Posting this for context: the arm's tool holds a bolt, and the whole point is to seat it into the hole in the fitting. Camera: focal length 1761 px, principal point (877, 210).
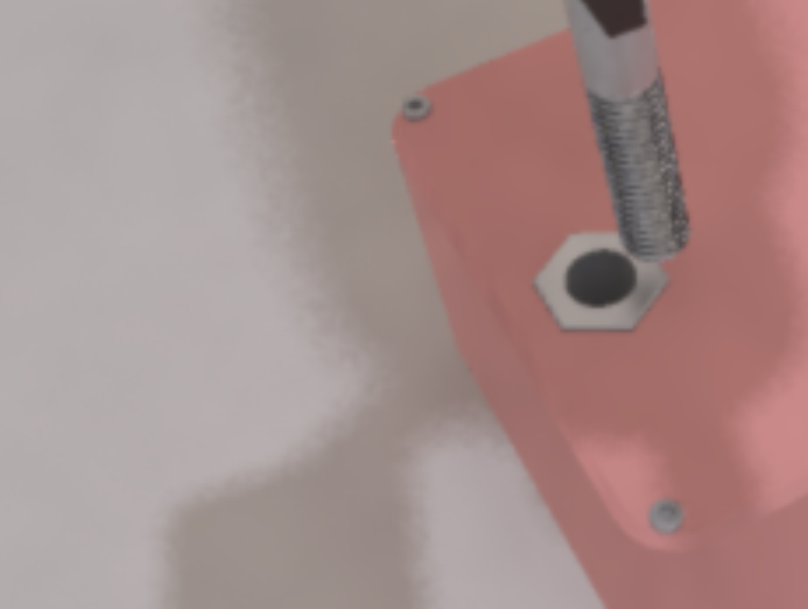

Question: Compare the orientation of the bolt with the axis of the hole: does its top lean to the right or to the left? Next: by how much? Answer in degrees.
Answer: left, 2.4°
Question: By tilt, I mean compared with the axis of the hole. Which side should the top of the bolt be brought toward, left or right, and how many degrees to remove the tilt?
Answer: Right, 2.4°
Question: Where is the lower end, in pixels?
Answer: (655, 235)
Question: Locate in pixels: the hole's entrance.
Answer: (600, 278)
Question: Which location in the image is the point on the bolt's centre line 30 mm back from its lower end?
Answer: (624, 90)
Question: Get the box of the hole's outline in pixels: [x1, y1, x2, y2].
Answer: [564, 249, 637, 307]
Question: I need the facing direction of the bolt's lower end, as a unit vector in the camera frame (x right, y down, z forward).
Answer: [0.03, 0.62, 0.79]
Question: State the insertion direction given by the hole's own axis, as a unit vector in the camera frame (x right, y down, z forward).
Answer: [-0.01, 0.62, 0.78]
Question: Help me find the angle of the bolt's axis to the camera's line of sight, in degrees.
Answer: 38.1°
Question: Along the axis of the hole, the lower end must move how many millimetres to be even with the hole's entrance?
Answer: 7.6 mm
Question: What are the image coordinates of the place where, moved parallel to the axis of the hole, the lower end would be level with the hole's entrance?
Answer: (660, 268)
